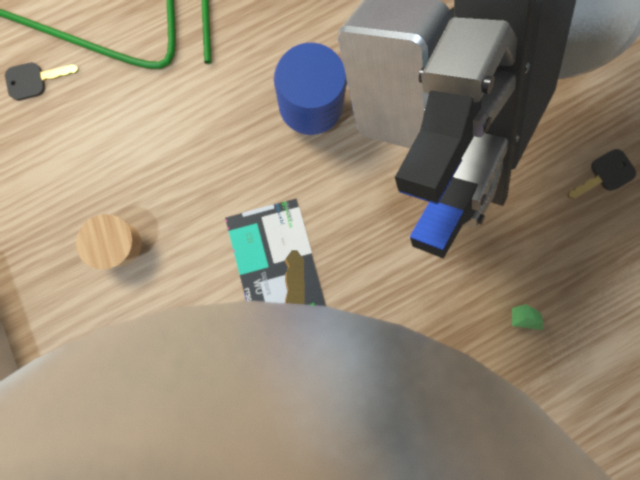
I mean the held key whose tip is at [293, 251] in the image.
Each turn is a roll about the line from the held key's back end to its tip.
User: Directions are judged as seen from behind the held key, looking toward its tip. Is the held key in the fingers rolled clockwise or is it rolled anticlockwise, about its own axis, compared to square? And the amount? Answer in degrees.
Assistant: clockwise, 16°
